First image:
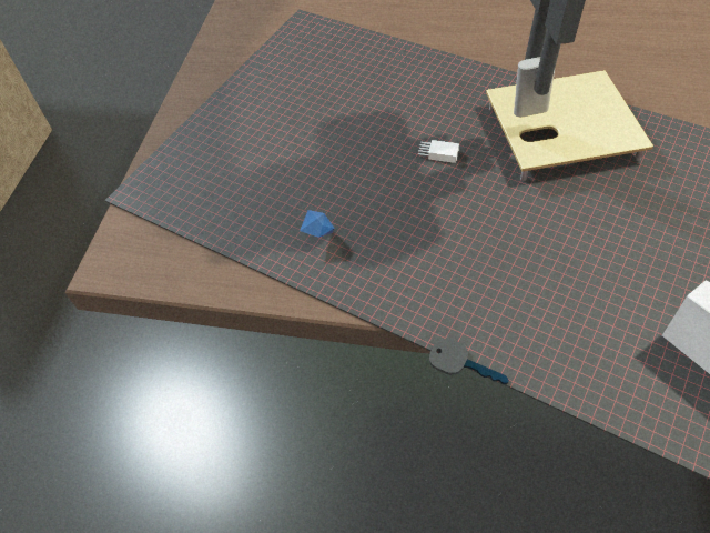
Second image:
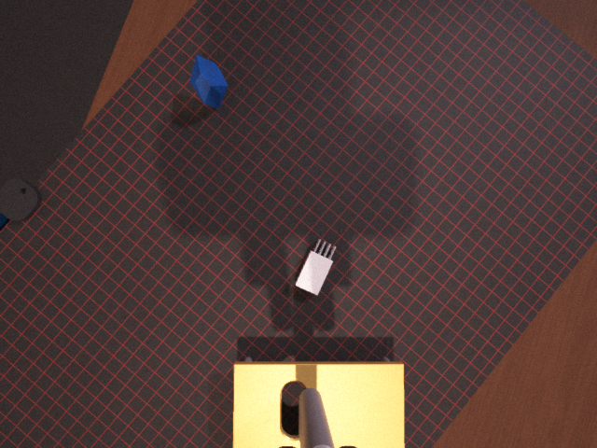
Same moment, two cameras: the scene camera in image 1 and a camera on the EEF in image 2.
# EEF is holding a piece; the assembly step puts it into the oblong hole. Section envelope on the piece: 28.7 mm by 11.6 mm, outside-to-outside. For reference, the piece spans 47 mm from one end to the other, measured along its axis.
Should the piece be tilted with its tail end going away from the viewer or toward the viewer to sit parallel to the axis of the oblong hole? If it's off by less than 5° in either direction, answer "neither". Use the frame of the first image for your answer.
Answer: neither

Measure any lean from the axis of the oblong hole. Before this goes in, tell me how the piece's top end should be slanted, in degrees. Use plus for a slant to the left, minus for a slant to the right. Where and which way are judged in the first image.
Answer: -3°

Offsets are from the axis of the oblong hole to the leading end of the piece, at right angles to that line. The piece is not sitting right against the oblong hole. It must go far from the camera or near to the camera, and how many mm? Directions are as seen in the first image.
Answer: Near to the camera, by 3.6 mm.

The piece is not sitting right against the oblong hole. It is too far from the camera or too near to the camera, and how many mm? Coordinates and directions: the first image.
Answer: Too far from the camera, by 3.6 mm.
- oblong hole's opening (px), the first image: [539, 133]
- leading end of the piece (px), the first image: [531, 111]
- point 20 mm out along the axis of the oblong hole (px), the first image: [543, 114]
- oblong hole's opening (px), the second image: [294, 410]
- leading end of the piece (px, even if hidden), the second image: [310, 416]
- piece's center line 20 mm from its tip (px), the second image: [314, 440]
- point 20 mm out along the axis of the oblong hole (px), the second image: [294, 433]
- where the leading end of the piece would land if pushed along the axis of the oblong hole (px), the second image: [308, 397]
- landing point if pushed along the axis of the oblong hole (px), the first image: [527, 128]

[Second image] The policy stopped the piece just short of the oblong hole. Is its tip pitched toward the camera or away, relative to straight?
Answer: Its tip is pitched away from the camera.
